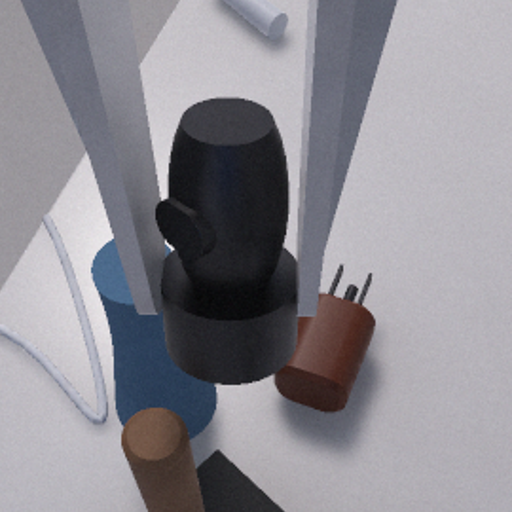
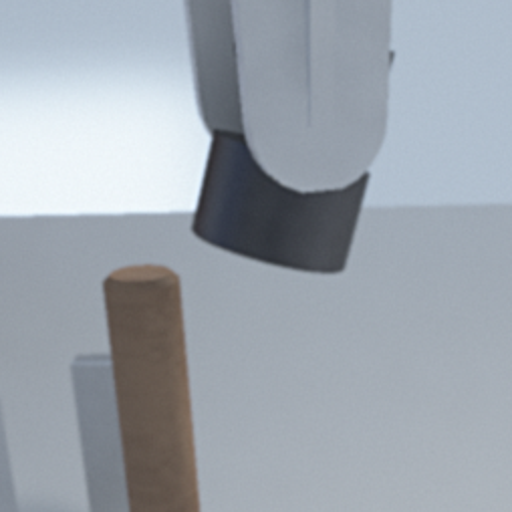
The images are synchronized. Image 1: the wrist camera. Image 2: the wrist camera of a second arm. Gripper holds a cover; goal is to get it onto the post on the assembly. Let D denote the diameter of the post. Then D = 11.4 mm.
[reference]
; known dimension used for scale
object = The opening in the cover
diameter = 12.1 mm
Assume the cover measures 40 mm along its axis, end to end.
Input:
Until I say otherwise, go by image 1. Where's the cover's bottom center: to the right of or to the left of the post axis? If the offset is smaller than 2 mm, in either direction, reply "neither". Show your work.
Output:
Bottom at (231, 339), post at (153, 435)
Gap along the axis ≈ 4.6 mm
Pushed straight on, it lands at (232, 352)
Its miss has a component of 91.7 px to the right
Scale that way ≈ 5.83 px/mm
Offset = 91.7 / 5.83 = 15.7 mm
Final answer: right
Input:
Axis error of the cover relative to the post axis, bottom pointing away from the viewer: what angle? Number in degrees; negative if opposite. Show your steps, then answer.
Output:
Bottom at (231, 339)
30 mm back along its center line: (228, 184)
If it were straight, that would be at (222, 229)
The difference has a component of 49.7 px away from the viewer
At about 5.77 px/mm, that's 49.7 / 5.77 = 8.6 mm
Its rear end leans asin(8.6 / 30) = 17° that way, so its bottom points toward the viewer
Final answer: -17
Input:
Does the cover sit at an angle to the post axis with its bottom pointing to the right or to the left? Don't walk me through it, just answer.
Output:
left
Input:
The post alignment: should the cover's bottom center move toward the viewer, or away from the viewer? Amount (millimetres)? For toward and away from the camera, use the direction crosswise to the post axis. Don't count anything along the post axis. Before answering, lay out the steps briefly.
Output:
Image 1: bottom at (231, 339), post at (153, 435)
Image 2: bottom at (268, 249), post at (140, 272)
Let g be the gap along the axis, d the offset away from image 1's camera, and s the offset to the right in image 1
s ≈ 15.7 mm
In image 1 it looks 11.8 mm out along the axis: 0.42 g + 0.9 d - 0.12 s = 11.8
In image 2 it looks 1.9 mm out along the axis: 0.96 g + 0.1 d - 0.24 s = 1.9
Solving: g = 4.5 mm, d = 13.1 mm
Final answer: 13.1 mm toward
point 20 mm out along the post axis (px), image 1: (137, 379)
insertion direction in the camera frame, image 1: [0.01, 0.39, 0.92]
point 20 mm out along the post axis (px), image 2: (126, 134)
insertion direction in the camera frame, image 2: [0.02, 0.92, 0.40]
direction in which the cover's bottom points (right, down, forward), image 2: [-0.26, 0.92, 0.30]
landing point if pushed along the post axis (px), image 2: (270, 281)
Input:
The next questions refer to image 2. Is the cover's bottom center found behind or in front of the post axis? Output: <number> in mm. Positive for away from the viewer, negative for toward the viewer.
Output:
-8.6
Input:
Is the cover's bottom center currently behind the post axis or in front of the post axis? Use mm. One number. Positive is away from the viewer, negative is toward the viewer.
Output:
-8.6
